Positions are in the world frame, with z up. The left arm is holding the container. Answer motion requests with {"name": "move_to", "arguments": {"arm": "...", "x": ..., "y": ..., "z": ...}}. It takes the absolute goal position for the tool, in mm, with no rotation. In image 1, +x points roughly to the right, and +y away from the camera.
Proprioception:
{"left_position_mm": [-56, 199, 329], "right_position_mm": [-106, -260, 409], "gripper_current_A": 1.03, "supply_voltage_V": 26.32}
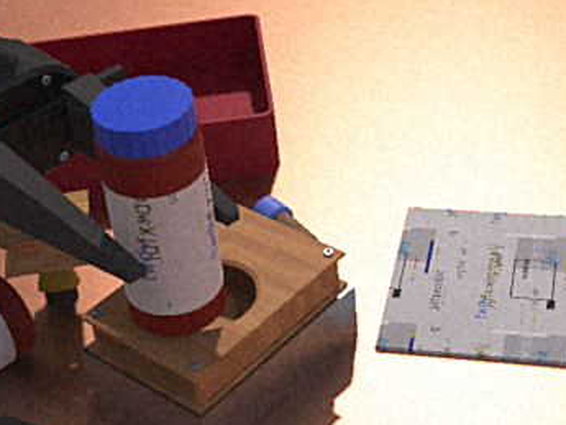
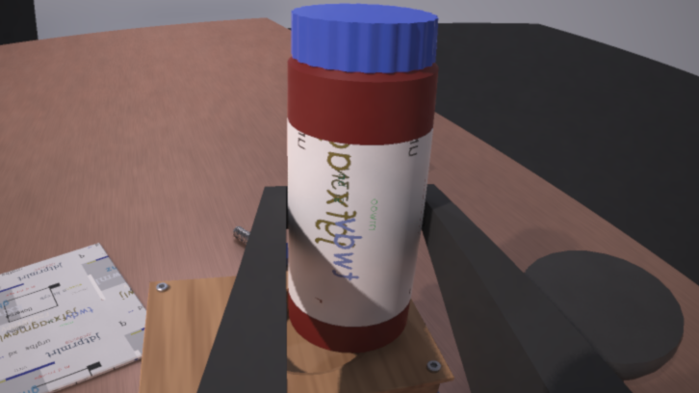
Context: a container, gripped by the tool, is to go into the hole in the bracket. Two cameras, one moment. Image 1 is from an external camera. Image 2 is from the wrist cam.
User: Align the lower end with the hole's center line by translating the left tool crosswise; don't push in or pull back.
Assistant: {"name": "move_to", "arguments": {"arm": "left", "x": -44, "y": 208, "z": 329}}
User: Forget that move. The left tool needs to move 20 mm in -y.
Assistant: {"name": "move_to", "arguments": {"arm": "left", "x": -56, "y": 179, "z": 329}}
